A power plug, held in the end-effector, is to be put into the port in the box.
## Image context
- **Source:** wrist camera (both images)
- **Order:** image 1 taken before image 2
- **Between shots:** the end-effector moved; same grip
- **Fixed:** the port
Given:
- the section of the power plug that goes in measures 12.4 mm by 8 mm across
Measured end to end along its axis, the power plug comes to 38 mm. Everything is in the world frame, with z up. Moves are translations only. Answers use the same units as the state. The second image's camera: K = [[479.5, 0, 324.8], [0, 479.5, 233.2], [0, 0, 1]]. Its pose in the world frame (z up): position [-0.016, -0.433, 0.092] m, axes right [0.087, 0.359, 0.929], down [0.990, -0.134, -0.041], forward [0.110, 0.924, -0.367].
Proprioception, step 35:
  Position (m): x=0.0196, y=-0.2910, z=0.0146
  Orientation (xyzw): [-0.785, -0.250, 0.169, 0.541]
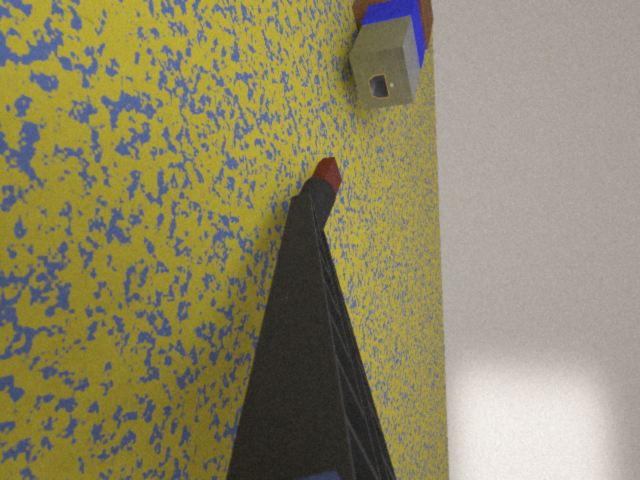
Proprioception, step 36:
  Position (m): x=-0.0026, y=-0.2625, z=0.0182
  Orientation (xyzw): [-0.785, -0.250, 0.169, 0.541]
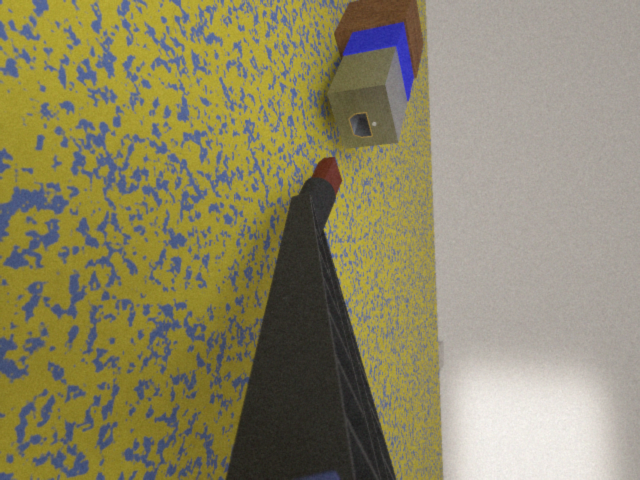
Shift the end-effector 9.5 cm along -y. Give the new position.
x=-0.0026, y=-0.3575, z=0.0182

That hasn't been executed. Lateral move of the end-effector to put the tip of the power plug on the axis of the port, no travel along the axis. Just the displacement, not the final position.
x=0.0049, y=0.0038, z=0.0041
